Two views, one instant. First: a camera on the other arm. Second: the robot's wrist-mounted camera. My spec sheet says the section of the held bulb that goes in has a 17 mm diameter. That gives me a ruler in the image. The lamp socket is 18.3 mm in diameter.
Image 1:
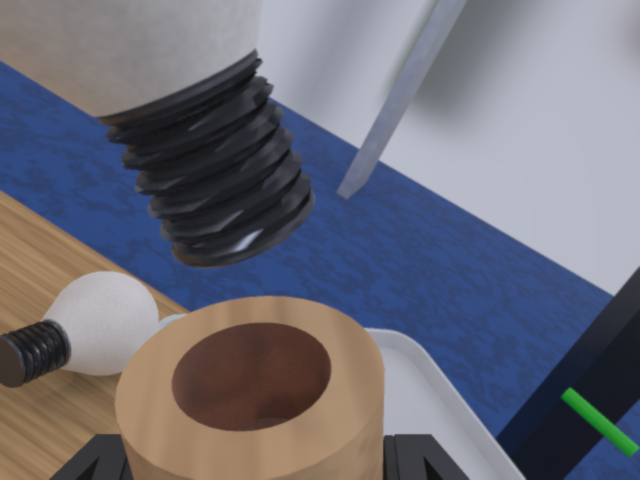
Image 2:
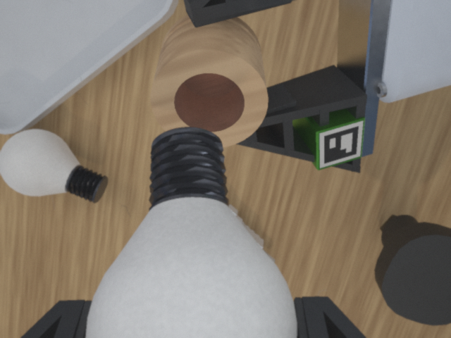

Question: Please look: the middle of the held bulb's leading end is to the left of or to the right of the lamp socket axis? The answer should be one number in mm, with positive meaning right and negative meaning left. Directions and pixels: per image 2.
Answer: -5
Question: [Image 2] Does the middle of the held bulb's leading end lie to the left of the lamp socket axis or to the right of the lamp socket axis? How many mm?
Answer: 5 mm left
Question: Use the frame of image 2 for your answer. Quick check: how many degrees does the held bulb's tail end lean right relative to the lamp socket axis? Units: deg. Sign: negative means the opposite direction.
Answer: 6
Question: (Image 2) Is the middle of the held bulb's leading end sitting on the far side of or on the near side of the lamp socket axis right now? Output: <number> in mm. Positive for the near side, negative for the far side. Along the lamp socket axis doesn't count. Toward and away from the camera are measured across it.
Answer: -1
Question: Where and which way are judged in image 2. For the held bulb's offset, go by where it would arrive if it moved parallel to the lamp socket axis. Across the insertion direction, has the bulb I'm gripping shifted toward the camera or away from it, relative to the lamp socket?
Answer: It has shifted away from the camera.
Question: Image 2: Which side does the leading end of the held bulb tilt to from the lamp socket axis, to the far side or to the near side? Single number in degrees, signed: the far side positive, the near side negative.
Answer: -16
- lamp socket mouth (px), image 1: [252, 370]
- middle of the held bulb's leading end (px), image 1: [246, 225]
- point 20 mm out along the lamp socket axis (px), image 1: [233, 213]
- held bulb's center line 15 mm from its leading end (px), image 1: [184, 96]
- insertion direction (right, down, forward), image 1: [0.04, 0.88, 0.47]
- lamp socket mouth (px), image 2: [209, 104]
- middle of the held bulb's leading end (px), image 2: [187, 146]
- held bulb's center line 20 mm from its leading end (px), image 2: [190, 228]
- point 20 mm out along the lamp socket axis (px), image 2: [207, 155]
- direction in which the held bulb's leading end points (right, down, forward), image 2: [-0.08, -0.87, 0.49]
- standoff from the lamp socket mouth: 16 mm
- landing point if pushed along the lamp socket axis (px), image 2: [191, 105]
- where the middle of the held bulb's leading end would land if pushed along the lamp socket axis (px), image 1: [259, 343]
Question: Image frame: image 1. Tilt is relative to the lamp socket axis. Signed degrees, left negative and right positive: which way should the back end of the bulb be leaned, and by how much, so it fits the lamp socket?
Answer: +17°
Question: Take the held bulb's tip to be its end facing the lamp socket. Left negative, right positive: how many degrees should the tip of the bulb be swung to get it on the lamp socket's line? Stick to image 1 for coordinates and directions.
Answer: -17°
